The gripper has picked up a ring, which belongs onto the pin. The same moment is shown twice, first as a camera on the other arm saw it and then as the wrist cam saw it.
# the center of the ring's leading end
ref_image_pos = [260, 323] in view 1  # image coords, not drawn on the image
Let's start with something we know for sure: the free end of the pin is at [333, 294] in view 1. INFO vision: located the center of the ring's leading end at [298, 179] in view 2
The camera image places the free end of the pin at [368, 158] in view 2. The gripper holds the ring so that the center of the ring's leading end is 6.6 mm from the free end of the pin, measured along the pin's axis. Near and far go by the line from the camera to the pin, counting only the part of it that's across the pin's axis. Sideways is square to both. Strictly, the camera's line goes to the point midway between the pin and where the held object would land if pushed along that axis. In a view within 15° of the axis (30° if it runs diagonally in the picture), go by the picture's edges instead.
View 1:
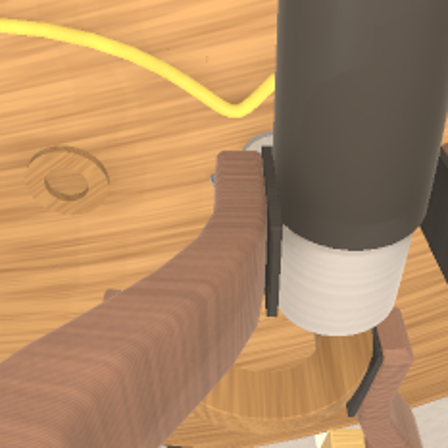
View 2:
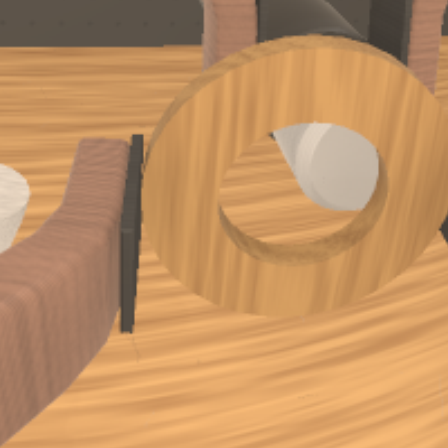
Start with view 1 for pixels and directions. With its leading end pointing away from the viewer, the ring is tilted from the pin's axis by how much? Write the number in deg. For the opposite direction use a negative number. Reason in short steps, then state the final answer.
Leading end at [260, 323]
10 mm back along its center line: [253, 352]
If it were straight, that would be at [258, 351]
The difference has a component of 1.9 px toward the viewer
At about 3.72 px/mm, that's 1.9 / 3.72 = 0.5 mm
Its rear end leans asin(0.5 / 10) = 3° that way, so its leading end points away from the viewer
=> 3

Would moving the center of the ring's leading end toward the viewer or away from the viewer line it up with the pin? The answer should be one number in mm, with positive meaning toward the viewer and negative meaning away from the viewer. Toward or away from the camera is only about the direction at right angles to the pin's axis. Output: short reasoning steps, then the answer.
View 1: leading end at [260, 323], pin at [333, 294]
View 2: leading end at [298, 179], pin at [368, 158]
Let g be the gap along the axis, d the offset away from view 1's camera, and s the offset to the right in view 1
s ≈ -13.6 mm
In view 1 it looks 8.2 mm out along the axis: 0.66 g - 0.75 d - 0.07 s = 8.2
In view 2 it looks -3.5 mm out along the axis: 0.63 g + 0.68 d + 0.36 s = -3.5
Solving: g = 6.5 mm, d = -4.0 mm
=> -4.0

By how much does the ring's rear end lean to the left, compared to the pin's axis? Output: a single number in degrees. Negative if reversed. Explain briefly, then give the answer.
Leading end at [260, 323]
10 mm back along its center line: [253, 352]
If it were straight, that would be at [258, 351]
The difference has a component of 5.4 px to the left
At about 4.79 px/mm, that's 5.4 / 4.79 = 1.1 mm
Its rear end leans asin(1.1 / 10) = 6° that way, so its leading end points to the right
=> 6
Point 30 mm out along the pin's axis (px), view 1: [318, 375]
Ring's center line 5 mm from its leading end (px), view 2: [304, 197]
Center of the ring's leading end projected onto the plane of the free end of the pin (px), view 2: [287, 157]
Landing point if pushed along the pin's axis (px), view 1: [261, 303]
